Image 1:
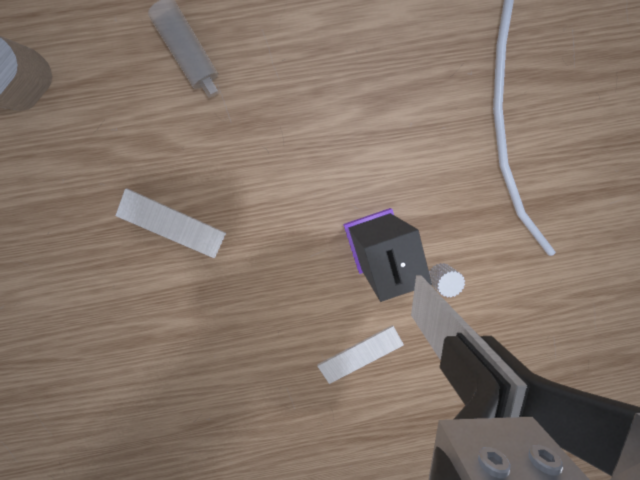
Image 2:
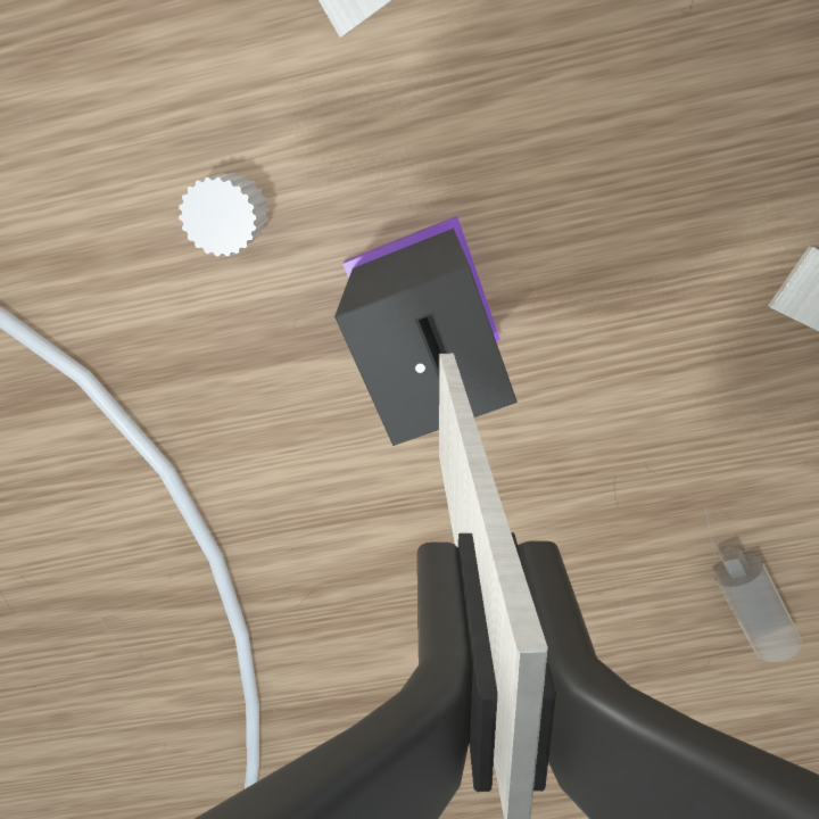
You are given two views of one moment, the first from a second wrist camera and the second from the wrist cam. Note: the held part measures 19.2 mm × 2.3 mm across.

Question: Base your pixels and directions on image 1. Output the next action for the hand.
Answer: Swing the held part's back end 2 degrees to the right, pivoting on its tip. Roll it 21 degrees anticlockwise, as seen from its back end. Shift the held part 0.6 mm to the left and 2.3 mm toward the top of the picture. Then slide it straight in.

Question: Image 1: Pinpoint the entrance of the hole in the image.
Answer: [394, 267]

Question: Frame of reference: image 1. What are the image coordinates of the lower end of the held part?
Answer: [415, 295]

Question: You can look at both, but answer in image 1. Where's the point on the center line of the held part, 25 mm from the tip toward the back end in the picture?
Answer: [439, 325]

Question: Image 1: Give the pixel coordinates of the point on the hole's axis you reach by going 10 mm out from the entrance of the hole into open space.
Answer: [400, 274]

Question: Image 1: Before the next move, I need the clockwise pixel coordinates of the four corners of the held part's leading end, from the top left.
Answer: [416, 275], [421, 275], [415, 315], [410, 315]

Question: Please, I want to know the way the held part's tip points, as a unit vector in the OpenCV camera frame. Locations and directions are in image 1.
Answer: [-0.04, -0.26, 0.96]

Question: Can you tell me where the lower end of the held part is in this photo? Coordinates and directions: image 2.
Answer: [445, 405]

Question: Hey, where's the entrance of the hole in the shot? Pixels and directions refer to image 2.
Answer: [441, 359]

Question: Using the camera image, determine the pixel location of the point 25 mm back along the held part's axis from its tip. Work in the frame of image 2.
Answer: [462, 478]

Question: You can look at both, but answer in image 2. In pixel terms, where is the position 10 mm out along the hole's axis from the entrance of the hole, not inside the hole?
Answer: [443, 376]

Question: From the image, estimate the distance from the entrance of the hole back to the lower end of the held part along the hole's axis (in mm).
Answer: 29.5

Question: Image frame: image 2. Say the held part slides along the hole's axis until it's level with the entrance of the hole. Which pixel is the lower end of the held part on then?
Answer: [438, 350]

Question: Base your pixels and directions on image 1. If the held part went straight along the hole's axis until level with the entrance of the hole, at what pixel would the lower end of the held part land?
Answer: [394, 271]
